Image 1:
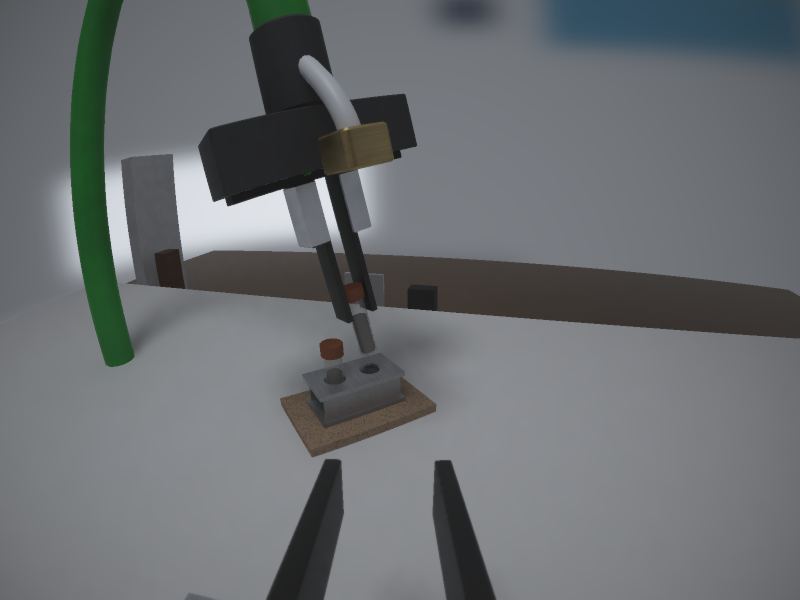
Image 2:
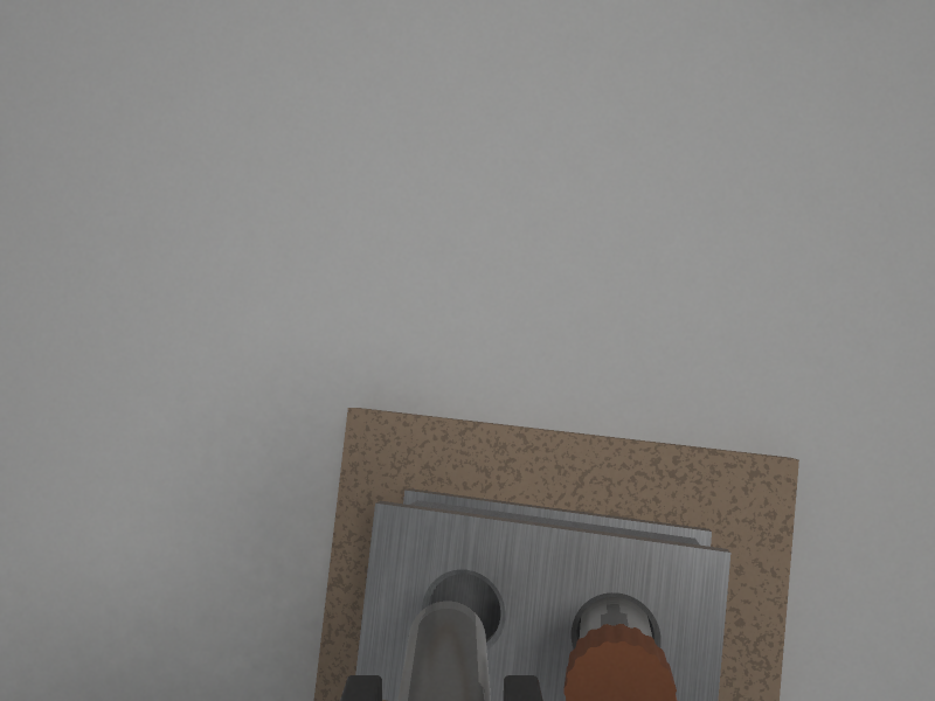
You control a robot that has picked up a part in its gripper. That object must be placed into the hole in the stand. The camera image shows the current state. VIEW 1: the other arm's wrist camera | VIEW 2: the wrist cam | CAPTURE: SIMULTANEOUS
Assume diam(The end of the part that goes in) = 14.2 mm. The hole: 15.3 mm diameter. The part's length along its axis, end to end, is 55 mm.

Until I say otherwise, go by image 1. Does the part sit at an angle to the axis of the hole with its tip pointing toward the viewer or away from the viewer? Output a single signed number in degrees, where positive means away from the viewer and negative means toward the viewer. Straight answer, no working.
+1

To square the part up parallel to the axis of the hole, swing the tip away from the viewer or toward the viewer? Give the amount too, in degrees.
Toward, 1°

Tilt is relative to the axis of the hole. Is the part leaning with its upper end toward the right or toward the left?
Its upper end is leaning toward the left.

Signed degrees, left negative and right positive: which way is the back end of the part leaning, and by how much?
-12°

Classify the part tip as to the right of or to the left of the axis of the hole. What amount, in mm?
0.0 mm

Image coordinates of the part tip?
(368, 350)

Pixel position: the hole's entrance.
(369, 368)

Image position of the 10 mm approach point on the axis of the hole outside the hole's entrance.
(369, 357)

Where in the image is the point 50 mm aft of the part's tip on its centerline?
(352, 293)

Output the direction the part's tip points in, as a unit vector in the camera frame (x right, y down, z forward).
[0.22, 0.91, 0.36]

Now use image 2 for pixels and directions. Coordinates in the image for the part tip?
(447, 637)

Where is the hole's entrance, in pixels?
(463, 612)

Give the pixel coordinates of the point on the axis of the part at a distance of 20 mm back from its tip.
(445, 689)

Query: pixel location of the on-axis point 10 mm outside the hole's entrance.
(453, 627)

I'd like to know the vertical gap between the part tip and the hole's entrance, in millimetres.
16.3 mm

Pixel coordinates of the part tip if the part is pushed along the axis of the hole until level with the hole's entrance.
(463, 612)

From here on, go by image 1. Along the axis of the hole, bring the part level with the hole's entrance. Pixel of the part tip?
(369, 368)

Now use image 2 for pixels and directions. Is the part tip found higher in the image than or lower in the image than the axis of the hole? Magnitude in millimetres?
0.0 mm
